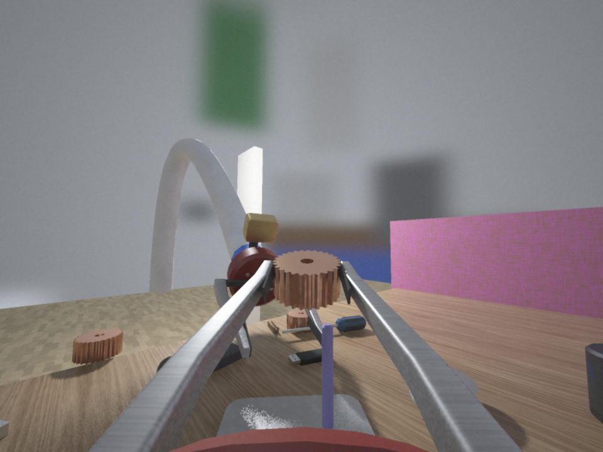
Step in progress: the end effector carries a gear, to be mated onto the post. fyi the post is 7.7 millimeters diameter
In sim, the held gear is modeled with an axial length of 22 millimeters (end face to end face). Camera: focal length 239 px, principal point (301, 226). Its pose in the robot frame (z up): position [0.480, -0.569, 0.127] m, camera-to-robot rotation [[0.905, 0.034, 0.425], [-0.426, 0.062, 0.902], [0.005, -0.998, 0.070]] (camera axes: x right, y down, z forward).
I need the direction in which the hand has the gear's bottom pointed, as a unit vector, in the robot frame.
[0.13, 0.26, -0.96]
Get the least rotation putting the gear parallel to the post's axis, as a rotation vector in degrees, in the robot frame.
[-15, 8, 0]
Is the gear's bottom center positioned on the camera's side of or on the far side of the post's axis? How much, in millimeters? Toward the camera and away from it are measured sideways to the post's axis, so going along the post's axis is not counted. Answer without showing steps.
7.5 mm to the camera's side
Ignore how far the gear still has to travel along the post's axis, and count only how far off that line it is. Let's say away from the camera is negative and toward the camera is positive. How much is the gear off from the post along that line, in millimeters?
+7.5 mm
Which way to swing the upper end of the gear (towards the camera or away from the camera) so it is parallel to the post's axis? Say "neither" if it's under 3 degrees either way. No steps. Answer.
away
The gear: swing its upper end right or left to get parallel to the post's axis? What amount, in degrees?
0.8 degrees left
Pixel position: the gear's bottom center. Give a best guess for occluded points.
(306, 291)
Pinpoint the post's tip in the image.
(327, 324)
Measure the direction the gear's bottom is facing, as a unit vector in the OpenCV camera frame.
[0.00, 0.97, 0.23]
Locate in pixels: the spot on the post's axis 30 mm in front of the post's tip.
(327, 279)
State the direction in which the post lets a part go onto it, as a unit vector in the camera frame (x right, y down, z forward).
[0.00, 1.00, -0.07]
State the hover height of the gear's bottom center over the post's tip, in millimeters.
23.0
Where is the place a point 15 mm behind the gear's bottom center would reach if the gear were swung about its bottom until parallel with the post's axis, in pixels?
(306, 268)
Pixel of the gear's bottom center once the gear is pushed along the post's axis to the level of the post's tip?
(306, 327)
